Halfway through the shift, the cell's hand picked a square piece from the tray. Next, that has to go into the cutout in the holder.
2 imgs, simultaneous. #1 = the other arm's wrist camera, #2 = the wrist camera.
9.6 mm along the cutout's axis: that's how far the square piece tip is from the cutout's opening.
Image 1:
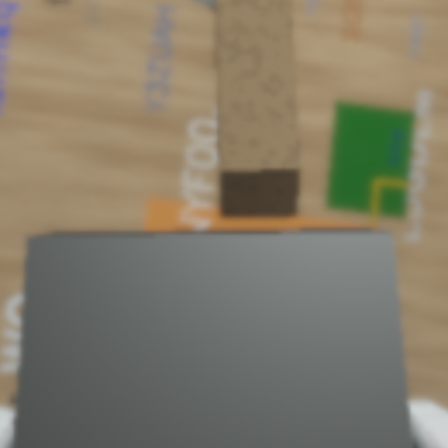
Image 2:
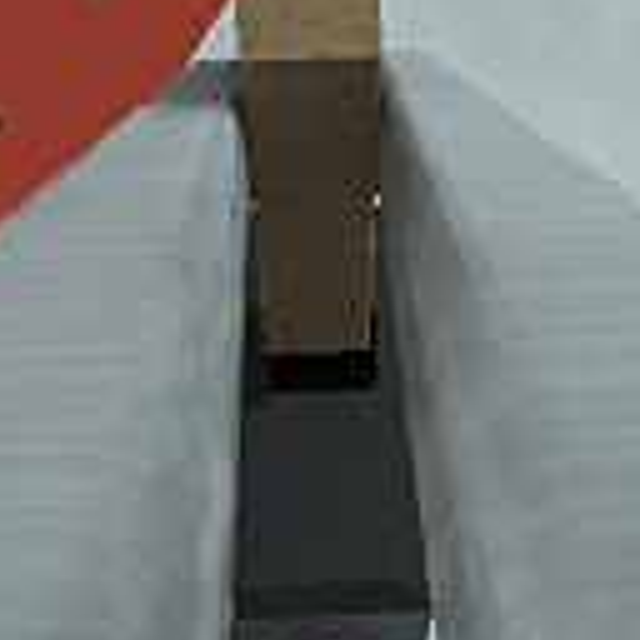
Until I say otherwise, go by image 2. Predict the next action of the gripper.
It's lined up and straight, so push it straight in.
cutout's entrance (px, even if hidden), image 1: (262, 264)
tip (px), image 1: (259, 194)
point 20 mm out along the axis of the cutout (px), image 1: (257, 122)
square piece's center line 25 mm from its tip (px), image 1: (252, 28)
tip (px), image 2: (315, 302)
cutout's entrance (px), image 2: (318, 335)
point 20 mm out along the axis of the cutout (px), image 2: (315, 261)
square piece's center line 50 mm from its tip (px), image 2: (309, 61)
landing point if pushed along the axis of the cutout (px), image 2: (317, 336)
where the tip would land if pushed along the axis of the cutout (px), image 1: (261, 265)
